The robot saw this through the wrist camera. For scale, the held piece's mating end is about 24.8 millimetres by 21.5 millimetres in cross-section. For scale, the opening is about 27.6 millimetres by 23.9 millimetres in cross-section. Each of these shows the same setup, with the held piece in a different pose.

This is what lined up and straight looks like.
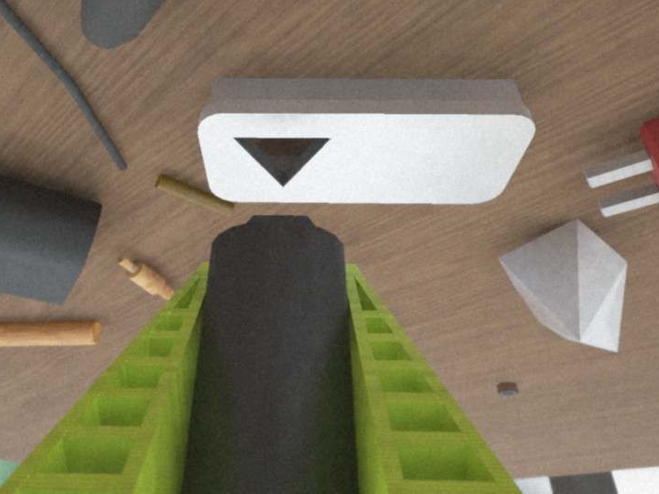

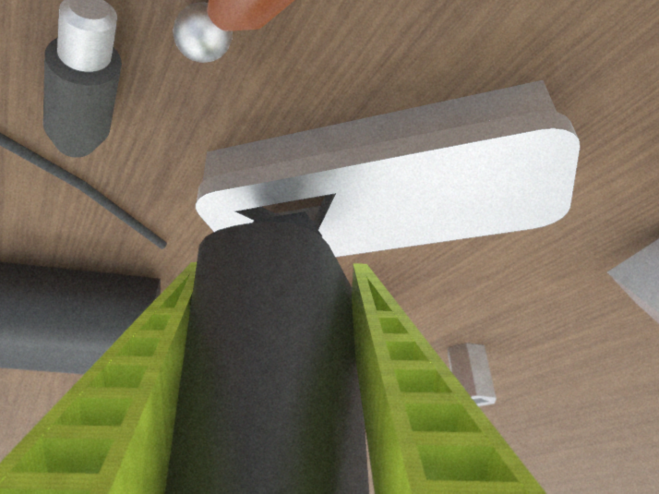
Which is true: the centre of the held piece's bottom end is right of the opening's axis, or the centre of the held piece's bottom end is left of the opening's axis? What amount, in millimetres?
2 mm left
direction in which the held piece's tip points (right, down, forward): [0.02, -0.78, 0.62]

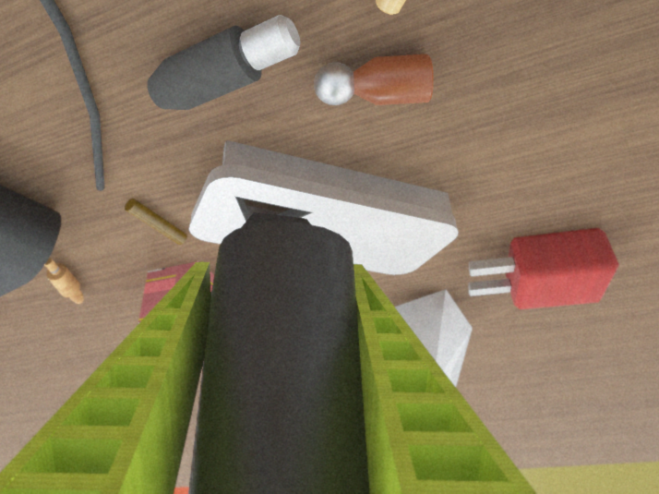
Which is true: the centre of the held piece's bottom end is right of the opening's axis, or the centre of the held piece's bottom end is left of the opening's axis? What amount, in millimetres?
3 mm right
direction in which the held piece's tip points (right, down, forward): [0.02, -0.78, 0.62]

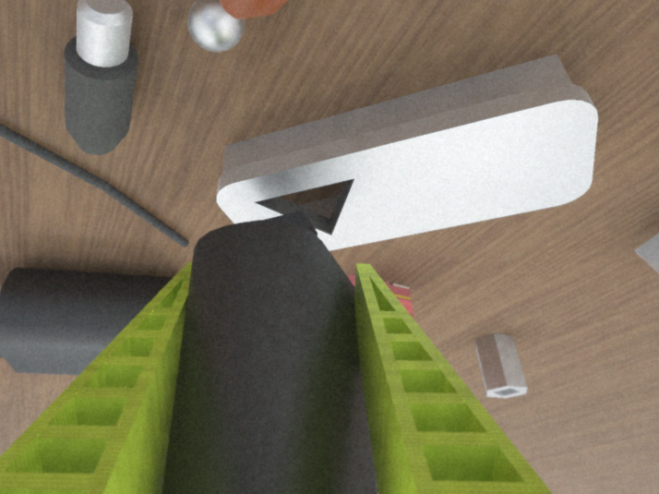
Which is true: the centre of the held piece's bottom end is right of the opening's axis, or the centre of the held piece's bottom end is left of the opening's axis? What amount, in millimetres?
9 mm left
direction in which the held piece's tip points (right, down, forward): [0.00, -0.77, 0.64]

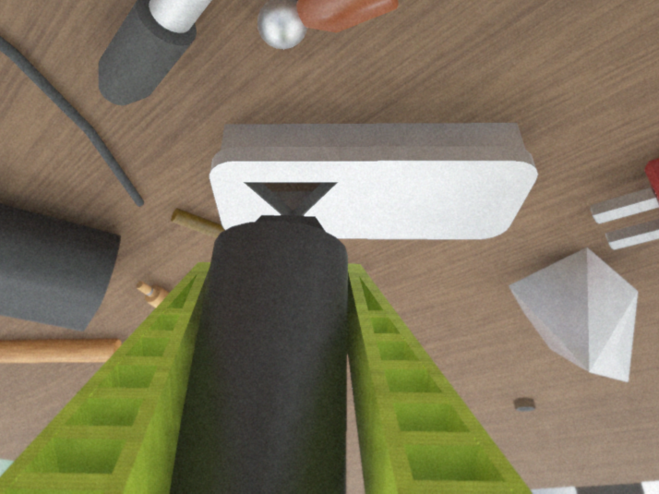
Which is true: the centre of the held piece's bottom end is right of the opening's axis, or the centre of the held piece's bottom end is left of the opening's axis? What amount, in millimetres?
0 mm
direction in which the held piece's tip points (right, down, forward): [0.08, -0.78, 0.62]

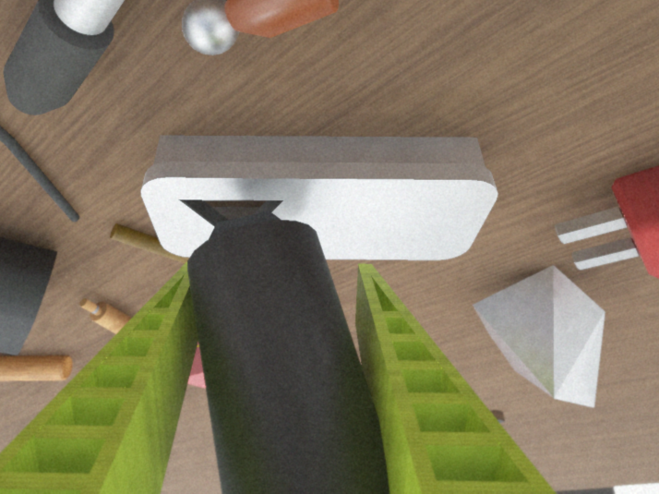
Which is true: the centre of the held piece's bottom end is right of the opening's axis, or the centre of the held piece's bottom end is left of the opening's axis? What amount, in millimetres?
3 mm right
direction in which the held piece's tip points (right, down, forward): [-0.25, -0.77, 0.58]
